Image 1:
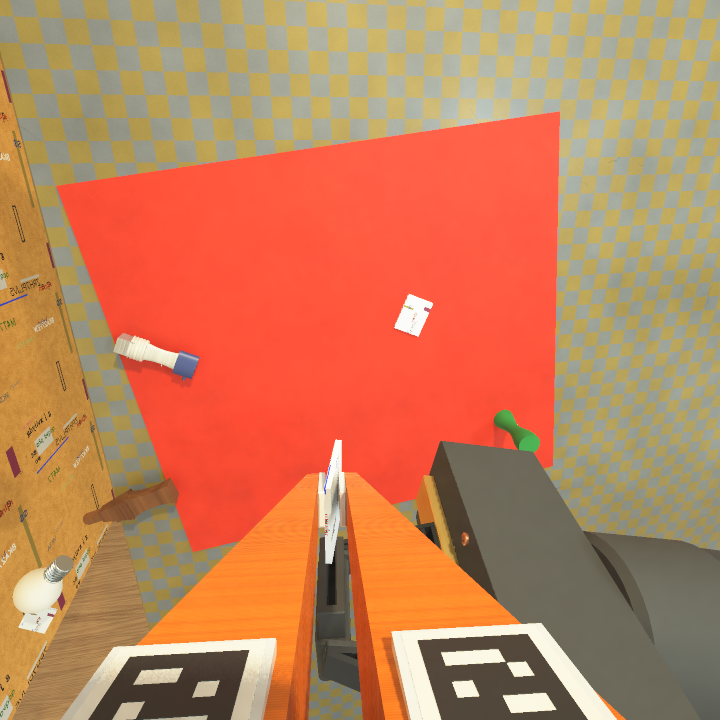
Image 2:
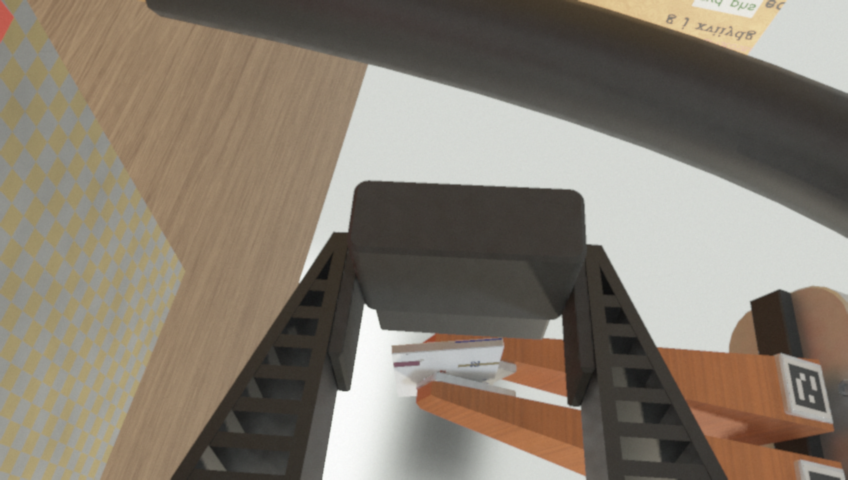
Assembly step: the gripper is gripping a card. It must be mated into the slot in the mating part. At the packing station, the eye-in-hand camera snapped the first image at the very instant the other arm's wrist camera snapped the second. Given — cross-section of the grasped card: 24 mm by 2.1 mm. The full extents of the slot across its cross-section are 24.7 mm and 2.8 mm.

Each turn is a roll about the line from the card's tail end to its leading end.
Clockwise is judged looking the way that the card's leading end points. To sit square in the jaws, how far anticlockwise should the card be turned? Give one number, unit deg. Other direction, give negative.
9

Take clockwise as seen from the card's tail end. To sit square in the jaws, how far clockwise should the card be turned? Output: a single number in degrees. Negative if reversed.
-9

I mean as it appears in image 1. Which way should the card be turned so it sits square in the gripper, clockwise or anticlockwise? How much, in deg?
Anticlockwise, 9°
